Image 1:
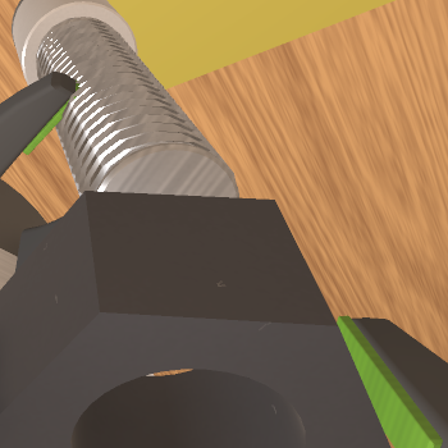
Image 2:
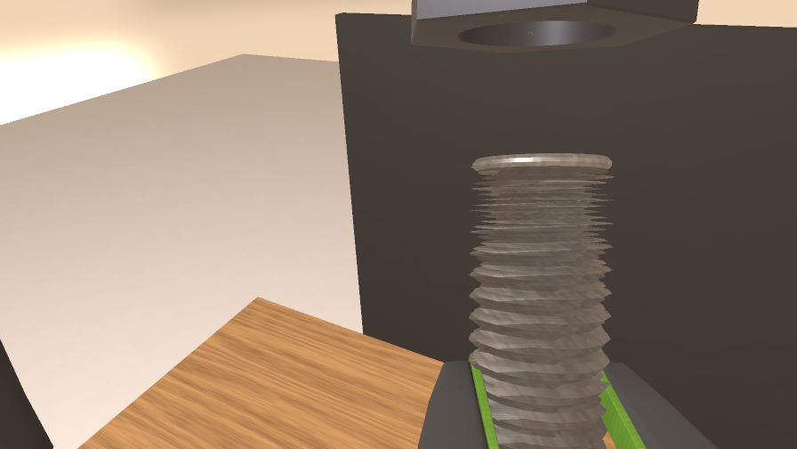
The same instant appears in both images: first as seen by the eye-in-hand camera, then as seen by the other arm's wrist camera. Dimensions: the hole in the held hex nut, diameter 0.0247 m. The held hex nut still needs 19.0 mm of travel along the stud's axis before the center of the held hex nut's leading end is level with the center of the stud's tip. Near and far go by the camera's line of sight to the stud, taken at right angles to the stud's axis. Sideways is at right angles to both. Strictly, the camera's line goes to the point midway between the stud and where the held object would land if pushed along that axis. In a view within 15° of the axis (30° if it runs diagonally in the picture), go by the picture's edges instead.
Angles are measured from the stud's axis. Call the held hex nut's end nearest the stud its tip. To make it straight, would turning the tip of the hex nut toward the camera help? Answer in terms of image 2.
Yes

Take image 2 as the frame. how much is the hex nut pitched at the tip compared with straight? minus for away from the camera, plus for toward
-9°

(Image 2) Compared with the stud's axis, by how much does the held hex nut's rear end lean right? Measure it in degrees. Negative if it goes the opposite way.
3

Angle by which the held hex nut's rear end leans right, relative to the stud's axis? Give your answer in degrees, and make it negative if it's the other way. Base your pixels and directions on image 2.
3

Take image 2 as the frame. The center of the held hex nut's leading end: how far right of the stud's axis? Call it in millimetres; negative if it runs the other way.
-1.3

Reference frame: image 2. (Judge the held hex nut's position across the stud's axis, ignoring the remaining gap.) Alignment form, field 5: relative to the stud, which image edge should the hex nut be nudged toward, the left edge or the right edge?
Right edge

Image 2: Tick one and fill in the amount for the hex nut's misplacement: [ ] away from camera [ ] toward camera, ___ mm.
Toward camera, 7.4 mm

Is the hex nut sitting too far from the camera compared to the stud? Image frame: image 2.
No
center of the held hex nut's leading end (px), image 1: (156, 311)
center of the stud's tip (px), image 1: (166, 214)
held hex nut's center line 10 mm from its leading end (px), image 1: (168, 371)
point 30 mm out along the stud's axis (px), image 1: (237, 339)
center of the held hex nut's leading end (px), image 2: (534, 35)
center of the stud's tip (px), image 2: (539, 159)
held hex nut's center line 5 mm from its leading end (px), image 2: (536, 1)
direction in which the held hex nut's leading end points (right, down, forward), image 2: [-0.01, 0.98, 0.21]
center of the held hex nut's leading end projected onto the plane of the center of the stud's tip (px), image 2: (531, 155)
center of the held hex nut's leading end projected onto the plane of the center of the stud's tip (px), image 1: (124, 237)

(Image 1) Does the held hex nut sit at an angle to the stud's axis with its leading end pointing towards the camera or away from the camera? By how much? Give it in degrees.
5° towards
